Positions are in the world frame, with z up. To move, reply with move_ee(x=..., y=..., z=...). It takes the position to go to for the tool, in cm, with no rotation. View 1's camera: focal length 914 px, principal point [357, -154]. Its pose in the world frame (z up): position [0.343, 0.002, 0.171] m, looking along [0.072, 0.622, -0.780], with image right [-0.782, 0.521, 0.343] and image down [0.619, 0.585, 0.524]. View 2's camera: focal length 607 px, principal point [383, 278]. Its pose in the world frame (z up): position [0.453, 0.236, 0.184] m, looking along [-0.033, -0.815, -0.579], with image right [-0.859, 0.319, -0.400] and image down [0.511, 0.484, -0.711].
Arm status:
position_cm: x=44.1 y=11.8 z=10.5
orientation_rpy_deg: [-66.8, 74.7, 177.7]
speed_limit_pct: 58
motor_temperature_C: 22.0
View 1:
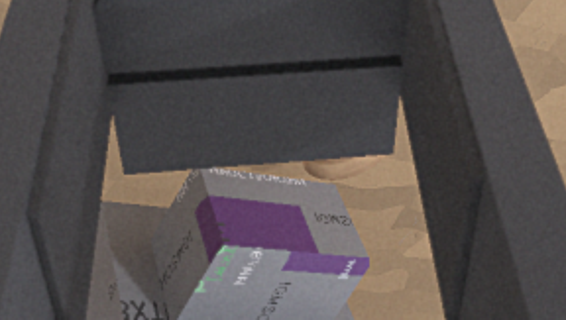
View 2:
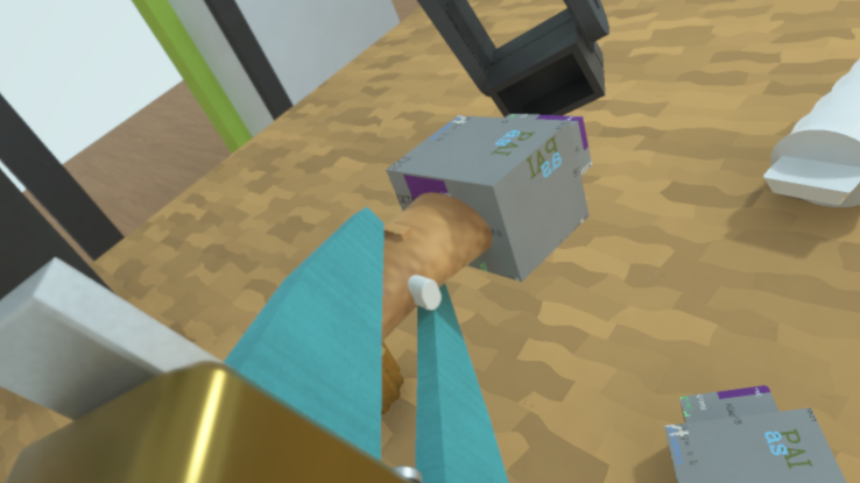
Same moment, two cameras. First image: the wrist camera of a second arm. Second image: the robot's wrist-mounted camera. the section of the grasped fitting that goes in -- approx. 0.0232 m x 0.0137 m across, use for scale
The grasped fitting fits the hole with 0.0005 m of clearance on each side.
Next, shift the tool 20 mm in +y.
move_ee(x=44.1, y=13.8, z=10.5)

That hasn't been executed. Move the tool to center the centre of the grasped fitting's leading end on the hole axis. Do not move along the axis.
move_ee(x=44.3, y=11.6, z=10.4)
